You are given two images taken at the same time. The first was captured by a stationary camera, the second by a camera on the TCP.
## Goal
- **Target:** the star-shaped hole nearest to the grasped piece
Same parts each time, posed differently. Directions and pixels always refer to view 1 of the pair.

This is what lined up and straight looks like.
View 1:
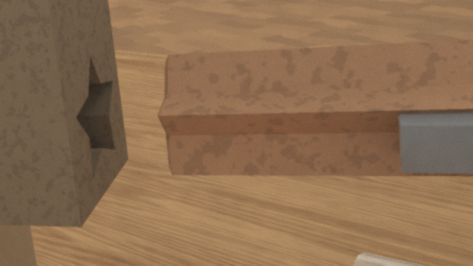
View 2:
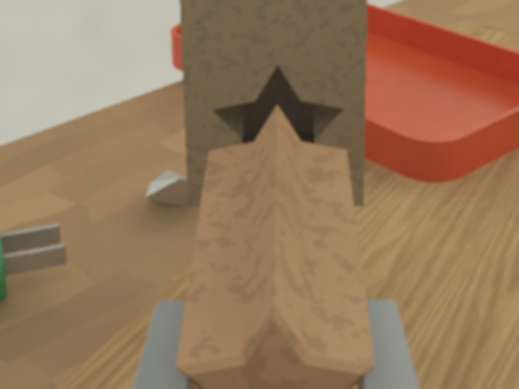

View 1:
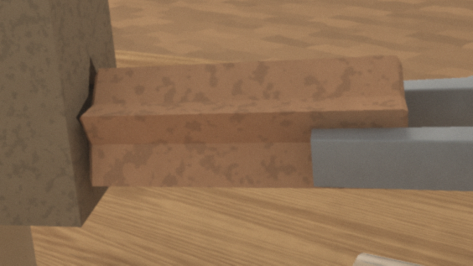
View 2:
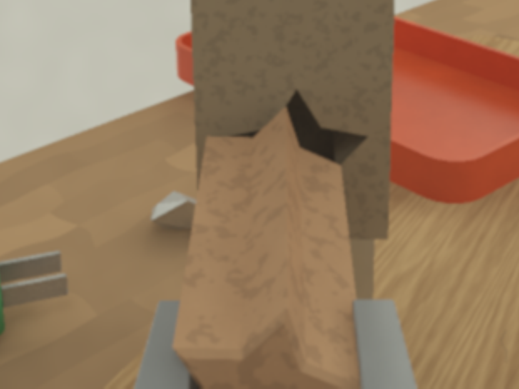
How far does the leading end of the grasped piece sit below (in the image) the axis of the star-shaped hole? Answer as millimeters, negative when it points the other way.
+3.7

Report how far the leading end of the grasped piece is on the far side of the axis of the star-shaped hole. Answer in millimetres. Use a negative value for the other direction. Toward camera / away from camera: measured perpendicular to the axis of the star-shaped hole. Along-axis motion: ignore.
-5.3

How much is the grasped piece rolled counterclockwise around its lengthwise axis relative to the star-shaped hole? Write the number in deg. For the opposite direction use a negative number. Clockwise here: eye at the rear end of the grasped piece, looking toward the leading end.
-13.9
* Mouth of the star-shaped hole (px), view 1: (98, 116)

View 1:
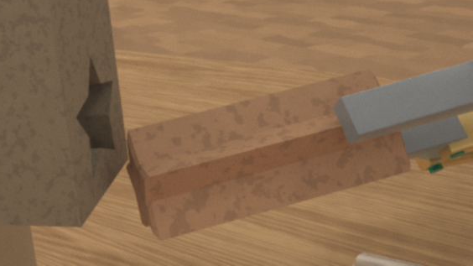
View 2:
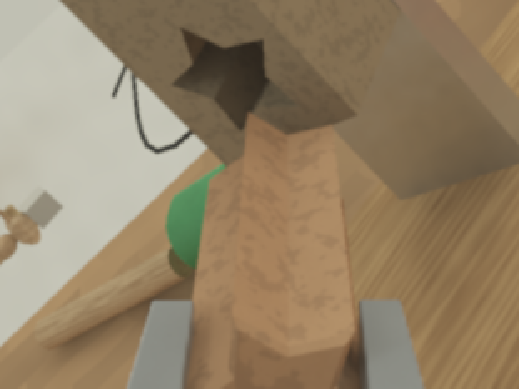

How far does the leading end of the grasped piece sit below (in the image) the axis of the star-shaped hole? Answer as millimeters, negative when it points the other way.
+19.5

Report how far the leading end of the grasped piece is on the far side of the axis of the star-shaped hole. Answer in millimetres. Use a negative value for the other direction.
+8.4

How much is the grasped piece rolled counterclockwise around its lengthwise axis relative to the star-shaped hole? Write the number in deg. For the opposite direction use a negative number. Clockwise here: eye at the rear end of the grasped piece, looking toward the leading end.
-13.0
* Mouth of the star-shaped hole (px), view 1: (98, 116)
